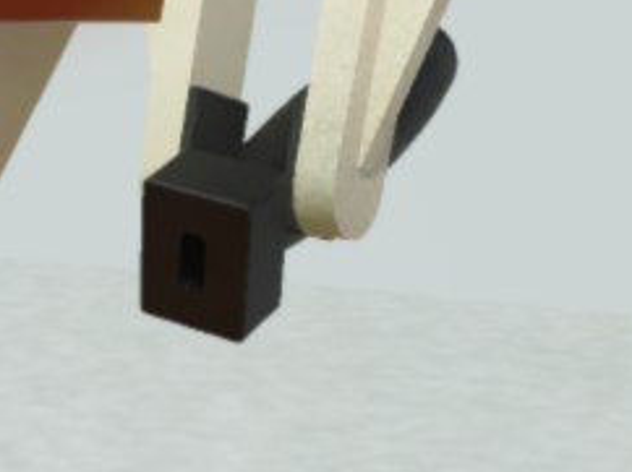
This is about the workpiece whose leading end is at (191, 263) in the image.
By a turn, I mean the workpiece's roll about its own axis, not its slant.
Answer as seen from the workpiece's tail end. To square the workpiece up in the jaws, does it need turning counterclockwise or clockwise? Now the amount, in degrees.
clockwise, 11°
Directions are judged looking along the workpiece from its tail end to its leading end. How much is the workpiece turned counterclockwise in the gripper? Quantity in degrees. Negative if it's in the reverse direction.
11
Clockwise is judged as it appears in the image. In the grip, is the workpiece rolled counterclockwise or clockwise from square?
clockwise
